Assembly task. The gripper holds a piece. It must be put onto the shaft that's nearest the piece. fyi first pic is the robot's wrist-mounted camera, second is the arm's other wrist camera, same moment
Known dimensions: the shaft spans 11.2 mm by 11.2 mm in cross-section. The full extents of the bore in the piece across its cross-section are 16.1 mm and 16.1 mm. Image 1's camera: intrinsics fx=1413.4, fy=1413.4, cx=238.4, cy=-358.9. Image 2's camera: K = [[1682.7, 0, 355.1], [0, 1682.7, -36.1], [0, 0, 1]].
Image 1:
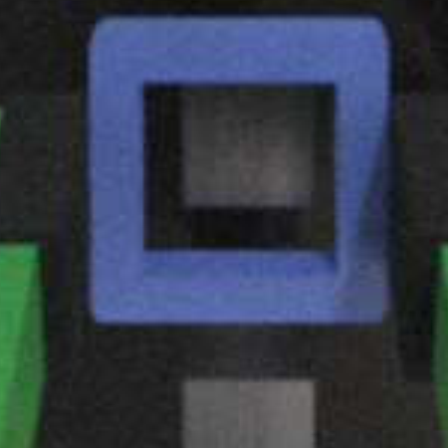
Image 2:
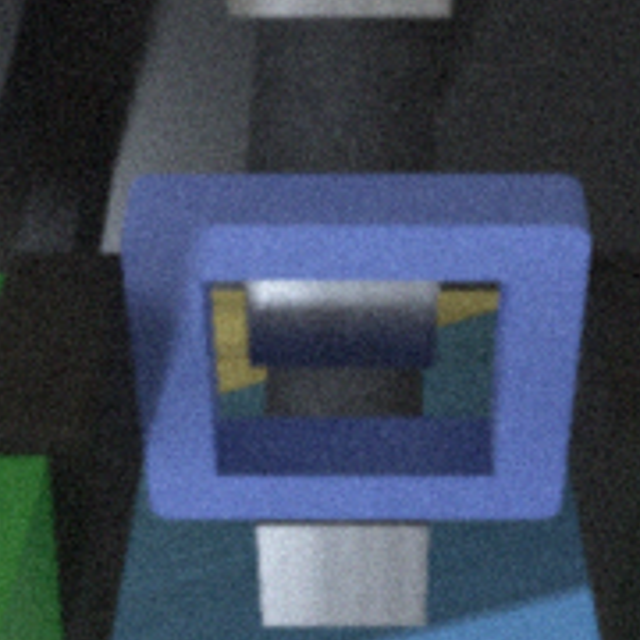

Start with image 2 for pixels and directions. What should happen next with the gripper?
It's lined up and straight, so push it straight on.
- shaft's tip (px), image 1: [248, 142]
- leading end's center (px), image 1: [238, 157]
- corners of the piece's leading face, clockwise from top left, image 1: [94, 16], [383, 16], [381, 295], [96, 295]
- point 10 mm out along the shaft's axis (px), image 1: [249, 195]
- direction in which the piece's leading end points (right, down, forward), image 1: [0.00, -0.07, 1.00]
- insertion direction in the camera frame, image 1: [0.00, -0.07, 1.00]
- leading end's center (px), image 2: [355, 326]
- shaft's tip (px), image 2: [341, 304]
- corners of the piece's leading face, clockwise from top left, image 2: [127, 170], [583, 170], [552, 460], [158, 460]
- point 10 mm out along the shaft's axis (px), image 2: [340, 445]
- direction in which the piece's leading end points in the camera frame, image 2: [0.00, -0.59, 0.81]
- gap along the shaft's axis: 0.0021 m
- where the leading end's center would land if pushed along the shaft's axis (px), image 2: [355, 299]
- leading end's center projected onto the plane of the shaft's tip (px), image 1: [238, 146]
